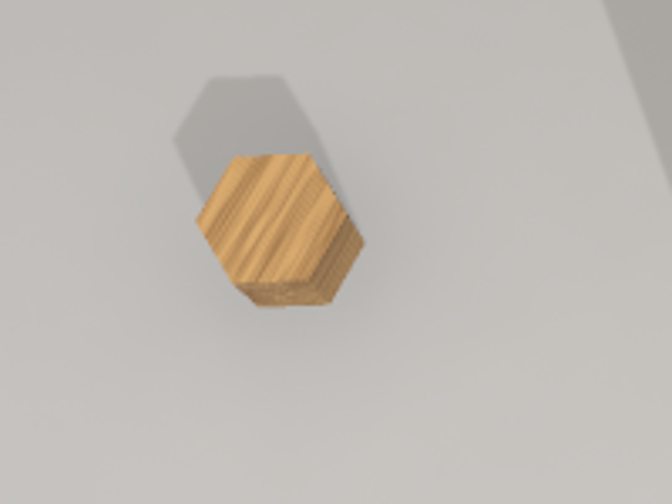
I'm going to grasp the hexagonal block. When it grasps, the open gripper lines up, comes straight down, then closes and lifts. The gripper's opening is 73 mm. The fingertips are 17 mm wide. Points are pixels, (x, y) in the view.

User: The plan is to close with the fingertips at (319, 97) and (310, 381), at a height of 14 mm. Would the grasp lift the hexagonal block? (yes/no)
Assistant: yes
